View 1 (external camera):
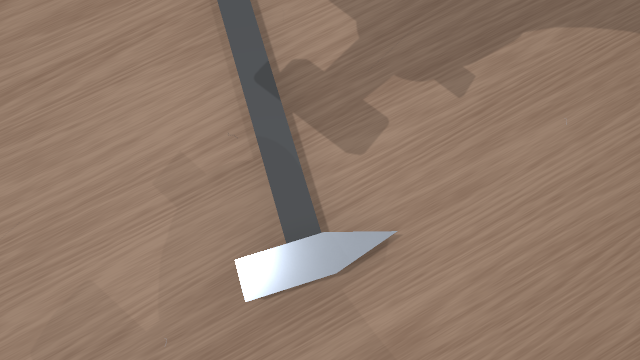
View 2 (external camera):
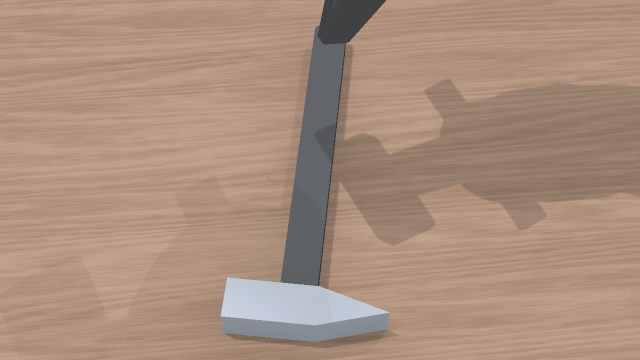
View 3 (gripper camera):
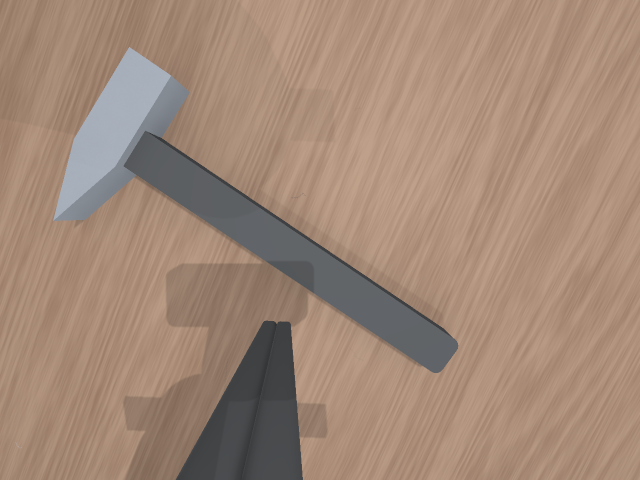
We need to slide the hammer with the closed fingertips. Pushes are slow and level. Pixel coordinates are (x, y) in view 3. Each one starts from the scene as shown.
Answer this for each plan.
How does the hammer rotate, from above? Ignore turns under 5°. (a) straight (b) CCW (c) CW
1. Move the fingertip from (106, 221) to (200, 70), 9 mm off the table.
b
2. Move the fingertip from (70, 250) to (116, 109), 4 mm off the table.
c
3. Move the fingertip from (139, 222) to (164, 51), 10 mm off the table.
b
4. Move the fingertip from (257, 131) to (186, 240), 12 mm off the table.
c
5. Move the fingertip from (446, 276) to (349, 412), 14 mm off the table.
c
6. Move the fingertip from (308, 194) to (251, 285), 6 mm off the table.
c
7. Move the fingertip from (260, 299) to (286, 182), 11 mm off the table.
b
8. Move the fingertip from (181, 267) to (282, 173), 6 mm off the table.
b
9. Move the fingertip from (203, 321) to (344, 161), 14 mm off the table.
b
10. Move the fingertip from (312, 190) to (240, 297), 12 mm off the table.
c
